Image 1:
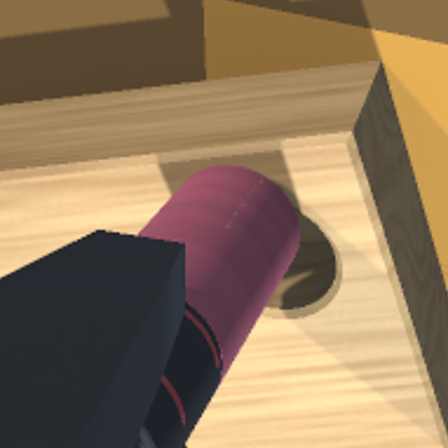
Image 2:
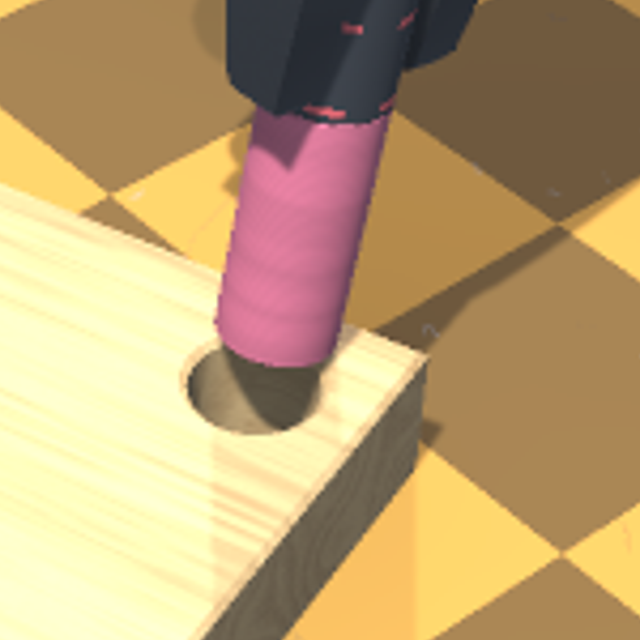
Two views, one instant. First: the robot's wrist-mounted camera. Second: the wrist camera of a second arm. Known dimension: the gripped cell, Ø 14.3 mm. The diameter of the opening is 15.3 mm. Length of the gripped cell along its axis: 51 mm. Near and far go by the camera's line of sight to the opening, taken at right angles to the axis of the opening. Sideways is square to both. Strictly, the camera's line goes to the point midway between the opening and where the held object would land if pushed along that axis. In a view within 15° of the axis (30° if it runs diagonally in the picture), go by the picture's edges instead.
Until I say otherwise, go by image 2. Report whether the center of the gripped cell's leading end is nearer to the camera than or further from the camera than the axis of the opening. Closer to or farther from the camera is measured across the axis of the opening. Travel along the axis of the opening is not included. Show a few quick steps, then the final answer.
Image 2: tip at (275, 331), opening at (254, 382)
Image 1: tip at (237, 224), opening at (270, 261)
Let g be the gap along the axis, d the offset away from image 2's camera, and s the offset to the right in image 2
s ≈ 2.1 mm
In image 2 it looks 5.8 mm out along the axis: 0.72 g + 0.69 d = 5.8
In image 1 it looks -4.9 mm across the axis (right is positive): -0.91 d + 0.41 s = -4.9
Solving: g = 2.0 mm, d = 6.3 mm
Final answer: further
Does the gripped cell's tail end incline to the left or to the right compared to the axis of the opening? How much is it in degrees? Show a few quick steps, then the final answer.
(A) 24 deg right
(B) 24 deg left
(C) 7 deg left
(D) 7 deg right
Tip at (275, 331)
30 mm back along its center line: (324, 105)
If it were straight, that would be at (286, 122)
The difference has a component of 36.6 px to the right
At about 9.49 px/mm, that's 36.6 / 9.49 = 3.9 mm
Its tail end leans asin(3.9 / 30) = 7° that way, so its tip points to the left
Final answer: D
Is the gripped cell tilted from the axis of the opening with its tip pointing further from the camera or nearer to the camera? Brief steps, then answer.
If it were straight, the gripped cell would be seen about 47° from end-on
It's seen about 55° from end-on
Its tail end leans 55 - 47 = 8° further from the camera, so its tip points nearer to the camera
Final answer: nearer
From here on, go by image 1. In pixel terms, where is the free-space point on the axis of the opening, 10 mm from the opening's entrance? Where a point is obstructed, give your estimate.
(248, 310)
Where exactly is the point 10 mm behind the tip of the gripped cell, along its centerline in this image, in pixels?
(212, 258)
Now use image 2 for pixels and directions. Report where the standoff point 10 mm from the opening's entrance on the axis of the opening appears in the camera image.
(257, 316)
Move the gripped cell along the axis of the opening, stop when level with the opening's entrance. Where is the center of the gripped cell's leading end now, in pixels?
(274, 344)
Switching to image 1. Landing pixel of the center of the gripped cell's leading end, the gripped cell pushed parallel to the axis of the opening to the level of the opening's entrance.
(242, 214)
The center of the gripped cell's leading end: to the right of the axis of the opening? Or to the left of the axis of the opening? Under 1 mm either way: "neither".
left
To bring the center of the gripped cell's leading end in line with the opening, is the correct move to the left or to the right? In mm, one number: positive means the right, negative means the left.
5.0
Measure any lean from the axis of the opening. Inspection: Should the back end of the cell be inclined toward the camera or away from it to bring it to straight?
The back end should be inclined 10° away from the camera.
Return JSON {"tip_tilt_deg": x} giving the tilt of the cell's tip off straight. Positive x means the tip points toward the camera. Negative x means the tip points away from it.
{"tip_tilt_deg": -10}
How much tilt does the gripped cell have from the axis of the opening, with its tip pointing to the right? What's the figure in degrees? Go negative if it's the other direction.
4
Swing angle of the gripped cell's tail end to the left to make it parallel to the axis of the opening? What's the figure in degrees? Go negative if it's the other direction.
-4
